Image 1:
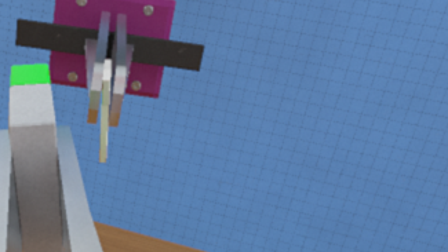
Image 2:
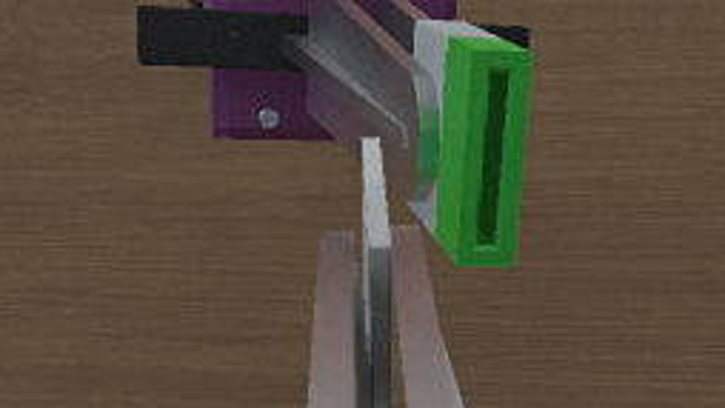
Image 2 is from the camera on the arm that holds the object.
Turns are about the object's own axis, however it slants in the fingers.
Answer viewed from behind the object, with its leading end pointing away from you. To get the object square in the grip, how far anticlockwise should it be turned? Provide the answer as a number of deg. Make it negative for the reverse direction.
+5.3
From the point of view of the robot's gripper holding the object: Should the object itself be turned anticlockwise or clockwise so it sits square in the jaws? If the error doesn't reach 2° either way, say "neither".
Anticlockwise
